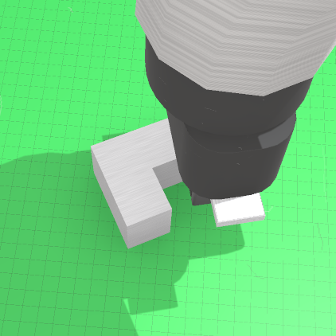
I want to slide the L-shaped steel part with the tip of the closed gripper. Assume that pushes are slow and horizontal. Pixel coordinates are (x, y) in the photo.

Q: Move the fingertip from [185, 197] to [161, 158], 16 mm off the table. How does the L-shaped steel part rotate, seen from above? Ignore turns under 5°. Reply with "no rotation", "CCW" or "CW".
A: CCW
